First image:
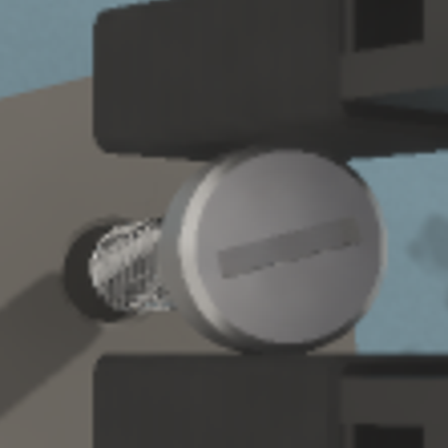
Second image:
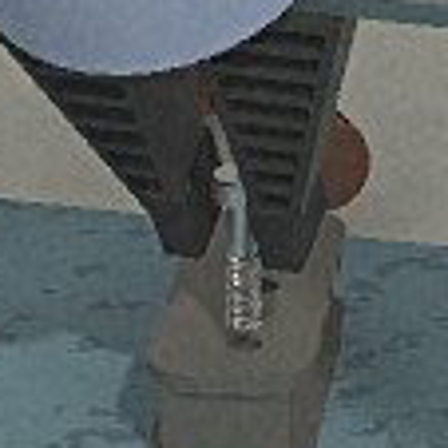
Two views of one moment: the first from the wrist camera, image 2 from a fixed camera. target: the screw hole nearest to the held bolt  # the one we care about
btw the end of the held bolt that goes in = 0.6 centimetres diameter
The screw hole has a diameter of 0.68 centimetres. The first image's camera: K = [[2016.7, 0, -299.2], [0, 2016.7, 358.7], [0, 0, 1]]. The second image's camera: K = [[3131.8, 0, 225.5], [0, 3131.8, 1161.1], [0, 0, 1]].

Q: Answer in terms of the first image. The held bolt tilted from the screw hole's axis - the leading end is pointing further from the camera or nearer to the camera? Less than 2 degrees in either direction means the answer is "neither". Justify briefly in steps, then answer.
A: If it were straight, the held bolt would be seen about 17° from end-on
It's seen about 17° from end-on
Its tail end leans 17 - 17 = 0°
Answer: neither
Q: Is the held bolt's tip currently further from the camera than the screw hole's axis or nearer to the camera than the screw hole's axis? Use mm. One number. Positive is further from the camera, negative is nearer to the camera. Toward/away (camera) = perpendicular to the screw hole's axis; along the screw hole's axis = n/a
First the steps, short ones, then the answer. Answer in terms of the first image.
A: The first image: leading end at (132, 269), screw hole at (112, 273)
The second image: leading end at (243, 324), screw hole at (243, 342)
Let g be the gap along the axis, d the offset away from the first image's camera, and s the offset downward in the first image
s ≈ -0.1 mm
In the first image it looks 1.3 mm out along the axis: 0.29 g + 0.96 d = 1.3
In the second image it looks 3.2 mm out along the axis: 0.92 g - 0.39 d + 0.09 s = 3.2
Solving: g = 3.6 mm, d = 0.3 mm
Answer: 0.3
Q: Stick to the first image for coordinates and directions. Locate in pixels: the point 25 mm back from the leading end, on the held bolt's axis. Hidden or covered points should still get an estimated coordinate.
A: (266, 250)
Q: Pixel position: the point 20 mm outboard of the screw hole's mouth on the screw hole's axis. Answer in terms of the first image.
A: (212, 258)
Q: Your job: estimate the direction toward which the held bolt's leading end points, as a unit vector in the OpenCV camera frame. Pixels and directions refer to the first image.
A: [-0.08, 0.00, 1.00]
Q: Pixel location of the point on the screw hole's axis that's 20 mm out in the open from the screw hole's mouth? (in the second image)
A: (242, 237)
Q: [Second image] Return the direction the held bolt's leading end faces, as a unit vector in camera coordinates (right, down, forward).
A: [0.01, 0.79, 0.61]
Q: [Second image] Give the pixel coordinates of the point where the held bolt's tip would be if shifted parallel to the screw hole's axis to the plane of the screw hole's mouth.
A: (243, 343)
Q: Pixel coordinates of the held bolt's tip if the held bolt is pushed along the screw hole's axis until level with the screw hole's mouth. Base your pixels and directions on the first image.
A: (116, 271)
